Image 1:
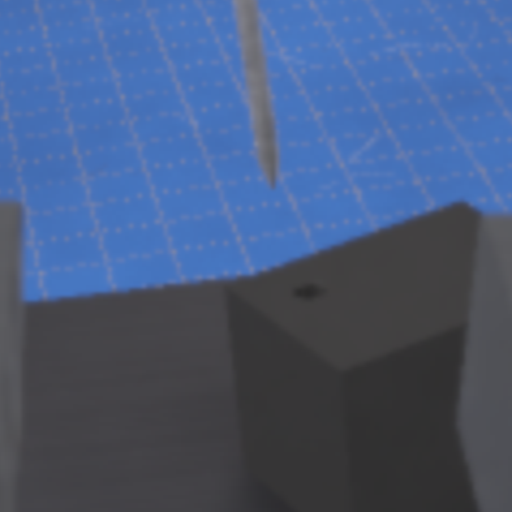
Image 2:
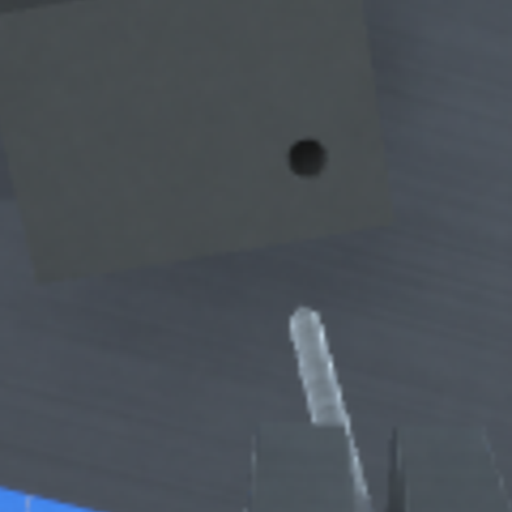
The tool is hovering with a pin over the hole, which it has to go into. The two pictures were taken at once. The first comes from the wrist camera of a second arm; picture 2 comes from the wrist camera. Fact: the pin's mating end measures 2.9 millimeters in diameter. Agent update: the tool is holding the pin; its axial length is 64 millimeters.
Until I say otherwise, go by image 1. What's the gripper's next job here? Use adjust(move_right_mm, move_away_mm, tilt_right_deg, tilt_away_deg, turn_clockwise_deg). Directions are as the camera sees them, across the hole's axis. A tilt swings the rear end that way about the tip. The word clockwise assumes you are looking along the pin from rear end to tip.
adjust(3.4, -11.4, 2, 3, 0)
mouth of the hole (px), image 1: (309, 289)
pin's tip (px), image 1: (273, 188)
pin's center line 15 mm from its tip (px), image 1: (257, 82)
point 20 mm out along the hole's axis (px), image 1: (296, 140)
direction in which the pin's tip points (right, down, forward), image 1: [0.16, 0.81, 0.56]
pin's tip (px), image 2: (301, 308)
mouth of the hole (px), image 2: (306, 159)
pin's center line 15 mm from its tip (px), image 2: (315, 364)
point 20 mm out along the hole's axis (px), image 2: (313, 231)
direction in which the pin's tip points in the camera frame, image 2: [-0.06, -0.47, 0.88]
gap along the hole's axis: 9 mm
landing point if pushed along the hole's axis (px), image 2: (298, 276)
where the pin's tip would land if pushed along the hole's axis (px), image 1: (278, 249)

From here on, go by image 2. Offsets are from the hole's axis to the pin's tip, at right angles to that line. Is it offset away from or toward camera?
Away

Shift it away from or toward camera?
Toward
